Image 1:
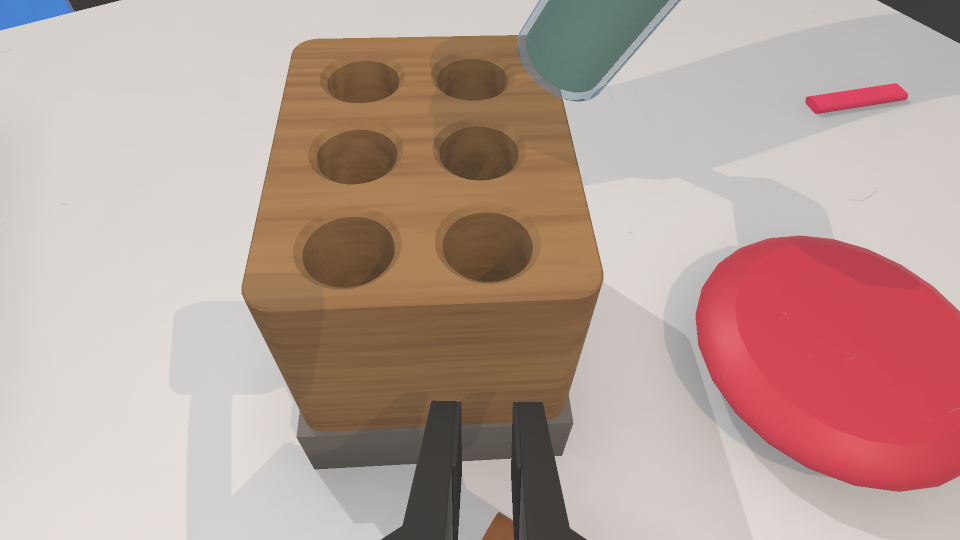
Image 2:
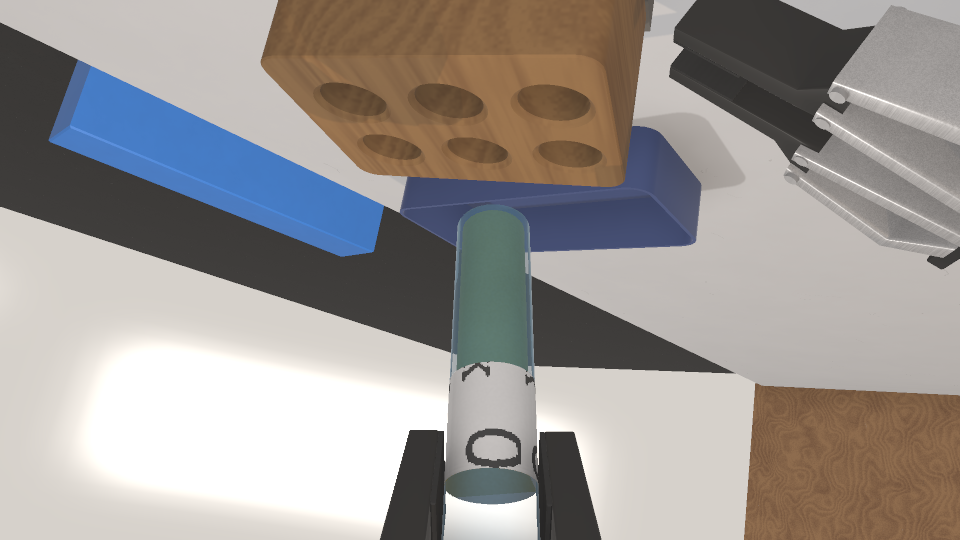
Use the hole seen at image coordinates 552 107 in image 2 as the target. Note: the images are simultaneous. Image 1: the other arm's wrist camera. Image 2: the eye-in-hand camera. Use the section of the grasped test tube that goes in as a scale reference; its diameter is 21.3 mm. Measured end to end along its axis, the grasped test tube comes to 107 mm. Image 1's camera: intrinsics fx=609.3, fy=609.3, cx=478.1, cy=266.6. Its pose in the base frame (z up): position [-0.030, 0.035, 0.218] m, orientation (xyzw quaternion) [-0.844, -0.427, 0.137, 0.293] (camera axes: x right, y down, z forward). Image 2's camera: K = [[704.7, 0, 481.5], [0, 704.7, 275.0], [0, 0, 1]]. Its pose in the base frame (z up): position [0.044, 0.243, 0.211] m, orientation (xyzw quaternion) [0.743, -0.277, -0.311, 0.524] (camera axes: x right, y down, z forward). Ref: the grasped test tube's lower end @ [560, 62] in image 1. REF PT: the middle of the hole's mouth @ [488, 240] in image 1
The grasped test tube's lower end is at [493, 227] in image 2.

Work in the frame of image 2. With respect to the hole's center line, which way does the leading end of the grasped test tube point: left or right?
left
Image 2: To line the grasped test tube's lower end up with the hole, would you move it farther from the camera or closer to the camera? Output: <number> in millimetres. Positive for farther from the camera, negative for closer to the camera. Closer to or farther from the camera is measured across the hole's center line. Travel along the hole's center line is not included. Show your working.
Image 2: leading end at [493, 227], hole at [552, 107]
Image 1: leading end at [560, 62], hole at [488, 240]
Let g be the gap along the axis, d the offset away from image 2's camera, and s the offset to the right in image 2
s ≈ -11.9 mm
In image 2 it looks 36.4 mm out along the axis: 0.87 g + 0.49 d + 0.01 s = 36.4
In image 1 it looks 13.6 mm across the axis (right is positive): -0.98 d - 0.17 s = 13.6
Solving: g = 48.6 mm, d = -11.8 mm
Answer: +11.8
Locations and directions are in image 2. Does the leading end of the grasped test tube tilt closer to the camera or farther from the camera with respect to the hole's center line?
farther
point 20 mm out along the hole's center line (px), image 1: [490, 186]
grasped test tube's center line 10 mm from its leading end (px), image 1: [584, 28]
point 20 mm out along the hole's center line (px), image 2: [543, 163]
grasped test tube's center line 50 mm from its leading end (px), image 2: [492, 373]
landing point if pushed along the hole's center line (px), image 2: [519, 83]
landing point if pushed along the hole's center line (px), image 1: [538, 216]
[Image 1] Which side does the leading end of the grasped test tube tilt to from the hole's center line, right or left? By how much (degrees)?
left, 22 deg
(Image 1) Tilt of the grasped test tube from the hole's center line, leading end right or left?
left
